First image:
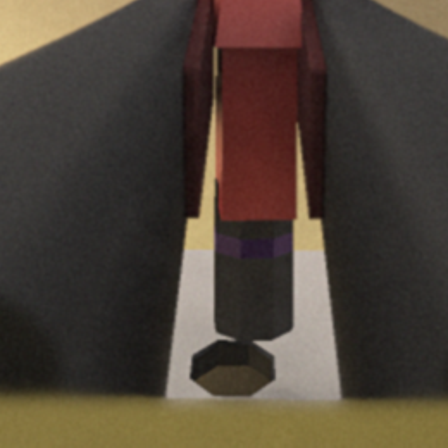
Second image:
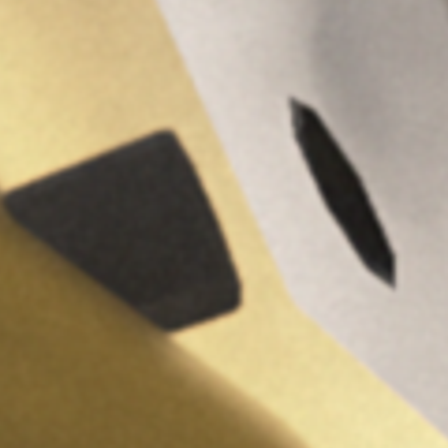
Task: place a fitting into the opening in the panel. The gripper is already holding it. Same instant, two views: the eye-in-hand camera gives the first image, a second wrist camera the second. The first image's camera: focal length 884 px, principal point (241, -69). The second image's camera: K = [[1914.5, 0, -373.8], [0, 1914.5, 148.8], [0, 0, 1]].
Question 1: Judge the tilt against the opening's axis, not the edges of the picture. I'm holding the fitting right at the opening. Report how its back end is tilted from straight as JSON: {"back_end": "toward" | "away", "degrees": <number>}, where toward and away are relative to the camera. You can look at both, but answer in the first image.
{"back_end": "away", "degrees": 14}
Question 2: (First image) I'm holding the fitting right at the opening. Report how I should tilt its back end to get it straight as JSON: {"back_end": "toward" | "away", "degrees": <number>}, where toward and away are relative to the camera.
{"back_end": "toward", "degrees": 14}
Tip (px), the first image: (252, 326)
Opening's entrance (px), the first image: (232, 367)
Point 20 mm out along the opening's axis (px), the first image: (232, 237)
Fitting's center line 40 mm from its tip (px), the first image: (254, 34)
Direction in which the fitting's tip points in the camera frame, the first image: [-0.01, 1.00, -0.06]
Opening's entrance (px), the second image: (341, 191)
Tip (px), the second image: (208, 215)
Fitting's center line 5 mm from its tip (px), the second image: (126, 246)
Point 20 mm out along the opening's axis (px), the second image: (29, 336)
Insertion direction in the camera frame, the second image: [0.89, -0.44, -0.11]
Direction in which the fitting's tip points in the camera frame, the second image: [0.86, -0.37, -0.35]
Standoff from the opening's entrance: 7.8 mm
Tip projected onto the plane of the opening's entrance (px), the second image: (334, 156)
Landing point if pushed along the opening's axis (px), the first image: (252, 376)
